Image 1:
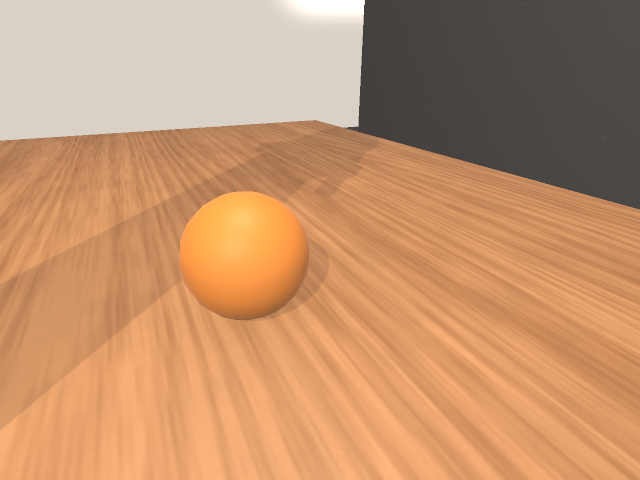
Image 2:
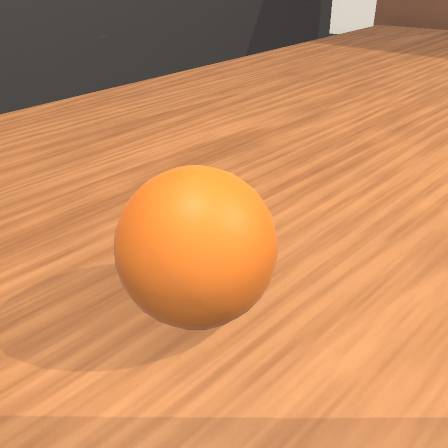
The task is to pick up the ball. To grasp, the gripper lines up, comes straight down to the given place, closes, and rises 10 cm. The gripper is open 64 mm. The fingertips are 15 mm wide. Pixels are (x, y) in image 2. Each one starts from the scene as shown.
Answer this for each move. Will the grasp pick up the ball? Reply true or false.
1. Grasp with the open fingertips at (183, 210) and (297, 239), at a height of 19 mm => false
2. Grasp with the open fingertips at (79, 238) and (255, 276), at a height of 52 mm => false
